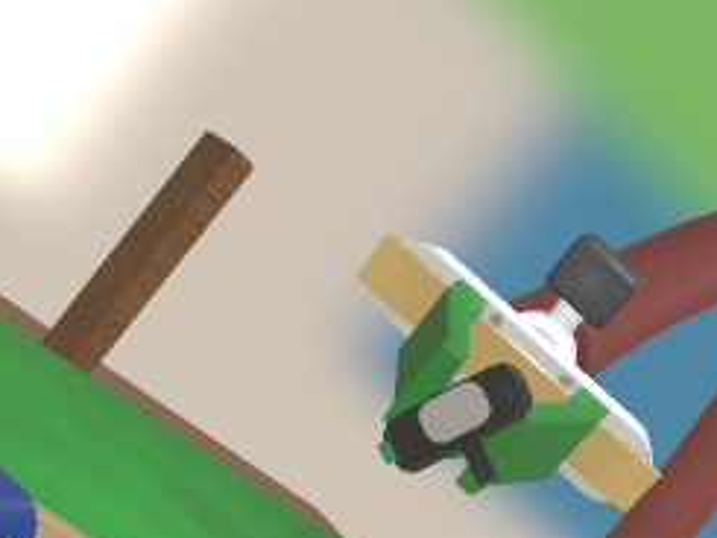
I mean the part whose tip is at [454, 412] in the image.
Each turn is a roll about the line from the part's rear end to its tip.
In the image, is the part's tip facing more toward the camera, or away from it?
Toward
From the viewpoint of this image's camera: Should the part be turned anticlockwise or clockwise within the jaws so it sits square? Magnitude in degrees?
Anticlockwise, 22°
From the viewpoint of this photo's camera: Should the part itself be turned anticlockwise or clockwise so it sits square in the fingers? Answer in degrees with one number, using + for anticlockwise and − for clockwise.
22
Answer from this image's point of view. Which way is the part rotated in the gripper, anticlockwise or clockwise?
Clockwise
